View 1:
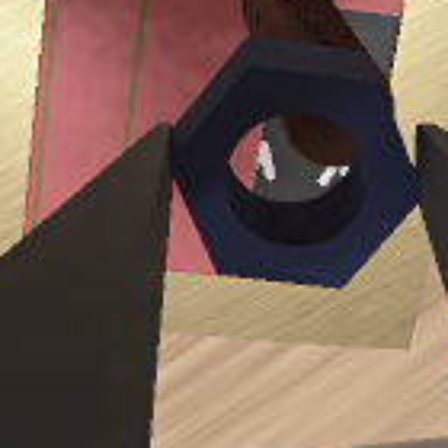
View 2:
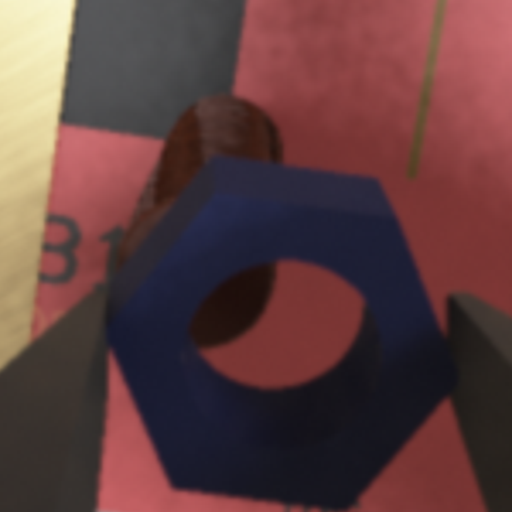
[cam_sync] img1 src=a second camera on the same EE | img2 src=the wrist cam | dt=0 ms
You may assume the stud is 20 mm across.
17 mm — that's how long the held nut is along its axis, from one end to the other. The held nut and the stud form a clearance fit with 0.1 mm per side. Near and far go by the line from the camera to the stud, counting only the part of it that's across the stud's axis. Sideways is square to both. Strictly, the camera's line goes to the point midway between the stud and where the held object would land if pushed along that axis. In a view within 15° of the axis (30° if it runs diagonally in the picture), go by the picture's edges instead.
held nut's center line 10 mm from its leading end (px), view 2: [278, 333]
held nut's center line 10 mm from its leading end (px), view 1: [294, 164]
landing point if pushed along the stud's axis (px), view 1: [282, 118]
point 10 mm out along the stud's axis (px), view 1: [350, 137]
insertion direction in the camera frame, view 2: [0.07, -0.16, 0.98]
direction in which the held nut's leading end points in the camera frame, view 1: [0.00, -0.20, 0.98]
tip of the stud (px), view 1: [339, 115]
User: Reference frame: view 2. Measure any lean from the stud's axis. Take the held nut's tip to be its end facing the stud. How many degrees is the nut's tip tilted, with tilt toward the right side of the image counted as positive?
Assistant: -4°
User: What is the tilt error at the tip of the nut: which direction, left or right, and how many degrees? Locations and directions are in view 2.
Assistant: Left, 4°
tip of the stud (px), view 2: [195, 274]
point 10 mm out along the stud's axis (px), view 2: [189, 298]
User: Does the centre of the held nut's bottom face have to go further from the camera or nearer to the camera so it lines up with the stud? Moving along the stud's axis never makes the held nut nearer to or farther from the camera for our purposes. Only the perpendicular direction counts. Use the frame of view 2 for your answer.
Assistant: further
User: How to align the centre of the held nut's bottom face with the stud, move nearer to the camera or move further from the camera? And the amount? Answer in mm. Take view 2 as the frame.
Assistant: 1.4 mm further
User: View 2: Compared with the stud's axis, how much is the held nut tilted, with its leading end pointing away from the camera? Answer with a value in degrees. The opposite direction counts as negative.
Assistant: -1
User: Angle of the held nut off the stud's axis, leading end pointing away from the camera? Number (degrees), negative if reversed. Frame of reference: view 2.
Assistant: -1
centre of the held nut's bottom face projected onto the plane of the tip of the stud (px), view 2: [274, 275]
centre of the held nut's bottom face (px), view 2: [273, 302]
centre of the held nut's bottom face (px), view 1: [290, 142]
